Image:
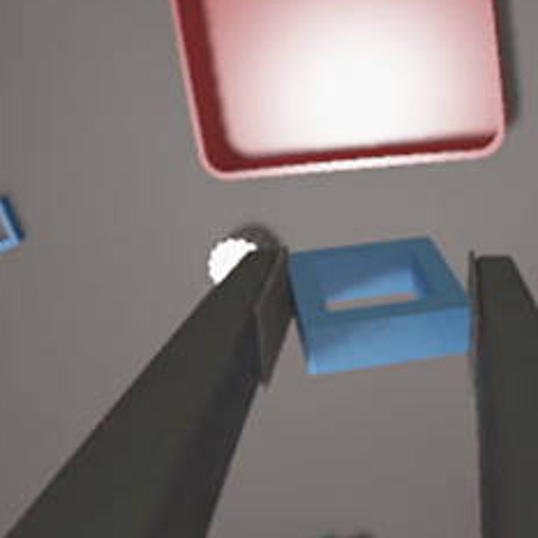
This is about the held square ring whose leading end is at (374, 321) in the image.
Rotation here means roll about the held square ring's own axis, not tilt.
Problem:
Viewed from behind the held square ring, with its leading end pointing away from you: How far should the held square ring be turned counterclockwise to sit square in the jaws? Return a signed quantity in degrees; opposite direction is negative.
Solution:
-17
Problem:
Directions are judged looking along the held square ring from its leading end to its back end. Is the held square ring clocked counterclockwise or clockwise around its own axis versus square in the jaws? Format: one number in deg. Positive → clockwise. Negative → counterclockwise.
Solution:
+17
